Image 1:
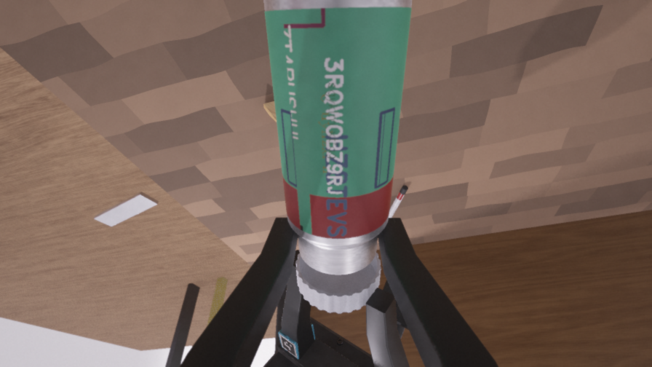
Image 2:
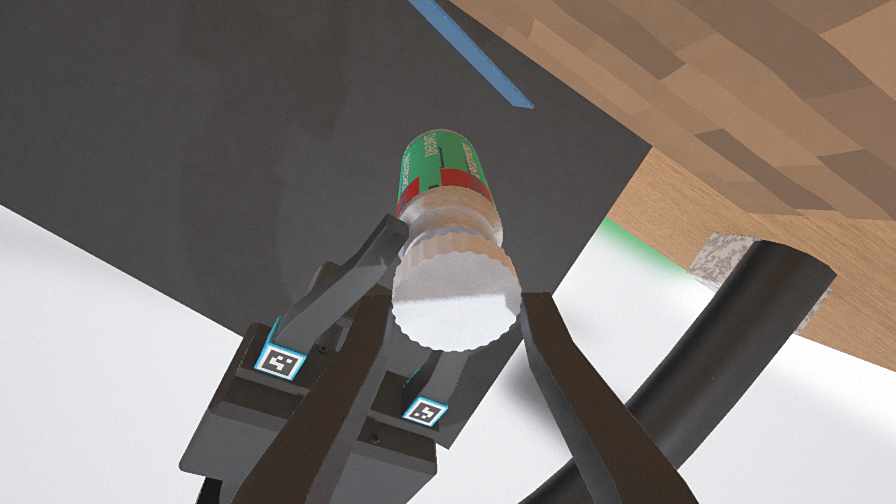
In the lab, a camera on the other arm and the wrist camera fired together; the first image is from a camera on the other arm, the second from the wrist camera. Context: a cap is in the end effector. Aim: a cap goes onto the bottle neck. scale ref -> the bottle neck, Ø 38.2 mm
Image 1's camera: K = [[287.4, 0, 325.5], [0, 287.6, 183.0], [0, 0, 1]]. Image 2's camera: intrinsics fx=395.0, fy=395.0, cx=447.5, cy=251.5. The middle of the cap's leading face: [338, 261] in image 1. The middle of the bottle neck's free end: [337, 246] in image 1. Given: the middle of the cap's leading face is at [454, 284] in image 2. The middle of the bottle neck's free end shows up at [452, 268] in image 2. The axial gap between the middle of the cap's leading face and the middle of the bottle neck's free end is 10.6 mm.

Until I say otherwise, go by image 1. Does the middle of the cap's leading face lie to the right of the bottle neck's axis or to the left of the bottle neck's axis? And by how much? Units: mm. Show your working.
Leading end at [338, 261], bottle neck at [337, 246]
Gap along the axis ≈ 10.6 mm
Pushed straight on, it lands at [338, 245]
Its miss has a component of 0.5 px to the right
Scale that way ≈ 2.01 px/mm
Offset = 0.5 / 2.01 = 0.2 mm
Final answer: 0.2 mm right

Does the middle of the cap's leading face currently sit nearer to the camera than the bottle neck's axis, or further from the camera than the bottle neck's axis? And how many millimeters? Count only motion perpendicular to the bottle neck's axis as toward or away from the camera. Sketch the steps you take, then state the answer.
Image 1: leading end at [338, 261], bottle neck at [337, 246]
Image 2: leading end at [454, 284], bottle neck at [452, 268]
Let g be the gap along the axis, d the offset away from image 1's camera, and s the offset to the right in image 1
s ≈ 0.2 mm
In image 1 it looks 7.6 mm out along the axis: 0.74 g - 0.67 d = 7.6
In image 2 it looks 0.1 mm across the axis (right is positive): 0.63 d - 0.77 s = 0.1
Solving: g = 10.6 mm, d = 0.4 mm
Final answer: 0.4 mm further

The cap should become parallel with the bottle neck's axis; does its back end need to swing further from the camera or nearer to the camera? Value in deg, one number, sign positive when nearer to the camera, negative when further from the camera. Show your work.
Leading end at [338, 261]
10 mm back along its center line: [338, 275]
If it were straight, that would be at [338, 275]
The difference has a component of 0.0 px nearer to the camera
At about 1.45 px/mm, that's 0.0 / 1.45 = 0.0 mm
Its back end leans asin(0.0 / 10) = 0° that way
Final answer: 0

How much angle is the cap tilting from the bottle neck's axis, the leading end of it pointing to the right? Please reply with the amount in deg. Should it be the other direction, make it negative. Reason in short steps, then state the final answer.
Leading end at [338, 261]
10 mm back along its center line: [338, 275]
If it were straight, that would be at [338, 275]
The difference has a component of 0.0 px to the left
At about 1.88 px/mm, that's 0.0 / 1.88 = 0.0 mm
Its back end leans asin(0.0 / 10) = 0° that way
Final answer: 0
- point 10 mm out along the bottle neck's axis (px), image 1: [337, 261]
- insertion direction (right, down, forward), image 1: [-0.02, -0.87, -0.50]
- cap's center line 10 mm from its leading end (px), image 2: [457, 302]
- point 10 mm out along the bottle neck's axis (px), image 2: [454, 284]
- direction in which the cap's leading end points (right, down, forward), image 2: [-0.06, -0.55, 0.84]
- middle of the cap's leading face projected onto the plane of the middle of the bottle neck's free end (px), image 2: [452, 267]
